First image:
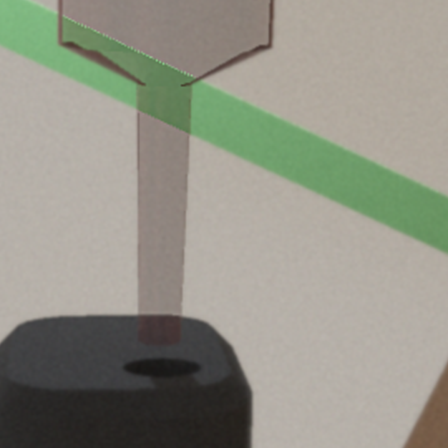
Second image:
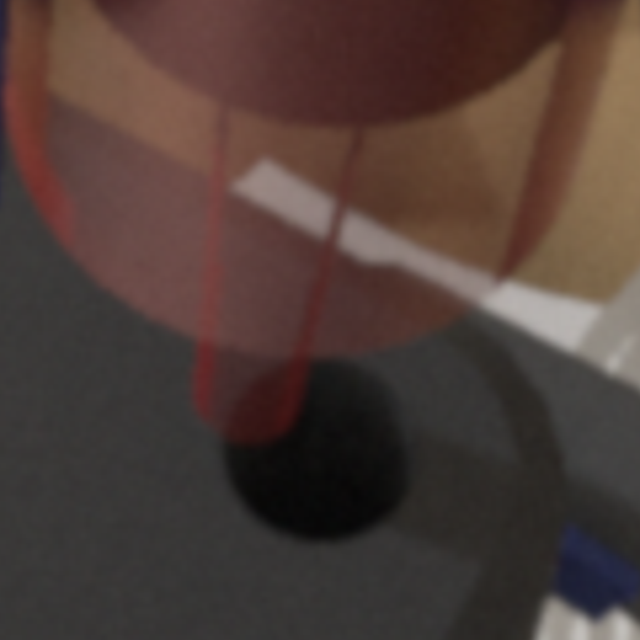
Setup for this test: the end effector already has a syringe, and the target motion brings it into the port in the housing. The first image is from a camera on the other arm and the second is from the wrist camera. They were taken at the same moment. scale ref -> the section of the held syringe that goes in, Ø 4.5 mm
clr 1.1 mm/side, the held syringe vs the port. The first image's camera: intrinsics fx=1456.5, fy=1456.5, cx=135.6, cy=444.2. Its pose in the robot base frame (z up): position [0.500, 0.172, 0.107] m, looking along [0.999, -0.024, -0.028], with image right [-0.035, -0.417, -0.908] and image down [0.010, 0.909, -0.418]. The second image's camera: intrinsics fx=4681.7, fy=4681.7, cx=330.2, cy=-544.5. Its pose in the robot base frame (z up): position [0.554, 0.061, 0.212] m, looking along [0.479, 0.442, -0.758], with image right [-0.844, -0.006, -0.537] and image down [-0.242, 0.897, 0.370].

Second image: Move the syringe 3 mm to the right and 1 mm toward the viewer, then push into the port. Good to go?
Yes. It's already straight, so go ahead.
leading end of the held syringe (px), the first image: (159, 340)
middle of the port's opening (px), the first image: (162, 367)
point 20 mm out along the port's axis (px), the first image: (162, 125)
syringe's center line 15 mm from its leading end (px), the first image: (162, 164)
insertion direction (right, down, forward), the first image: [0.00, 0.96, 0.30]
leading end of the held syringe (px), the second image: (247, 392)
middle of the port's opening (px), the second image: (320, 449)
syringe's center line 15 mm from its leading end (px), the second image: (276, 211)
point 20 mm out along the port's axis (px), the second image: (348, 207)
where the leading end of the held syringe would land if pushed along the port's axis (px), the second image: (245, 410)
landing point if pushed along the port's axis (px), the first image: (159, 359)
